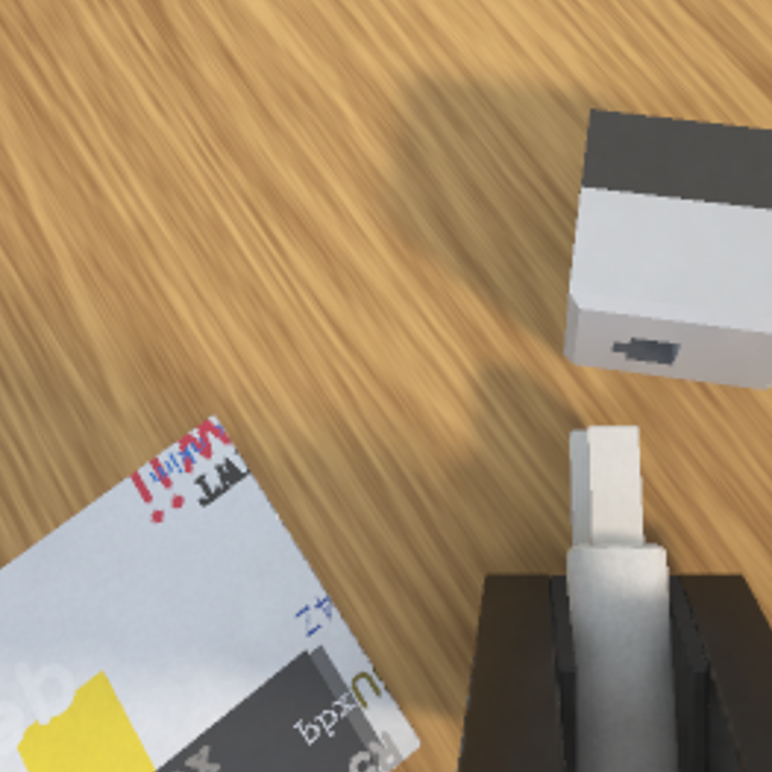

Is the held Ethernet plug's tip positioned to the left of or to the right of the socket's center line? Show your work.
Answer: Tip at [610, 433], socket at [652, 351]
Gap along the axis ≈ 11.4 mm
Pushed straight in, it lands at [617, 351]
Its miss has a component of 34.5 px to the left
Scale that way ≈ 7.11 px/mm
Offset = 34.5 / 7.11 = 4.9 mm
So: left
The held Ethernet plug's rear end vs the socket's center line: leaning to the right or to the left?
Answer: right
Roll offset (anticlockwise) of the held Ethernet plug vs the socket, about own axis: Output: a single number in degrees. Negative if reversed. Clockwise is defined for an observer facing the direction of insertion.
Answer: -1
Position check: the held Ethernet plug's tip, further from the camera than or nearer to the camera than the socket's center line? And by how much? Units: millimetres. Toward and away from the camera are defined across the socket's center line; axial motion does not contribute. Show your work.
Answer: Tip at [610, 433], socket at [652, 351]
Gap along the axis ≈ 11.4 mm
Pushed straight in, it lands at [617, 351]
Its miss has a component of 4.1 px further from the camera
Scale that way ≈ 1.81 px/mm
Offset = 4.1 / 1.81 = 2.3 mm
So: further, 2.3 mm
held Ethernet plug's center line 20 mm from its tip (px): [616, 591]
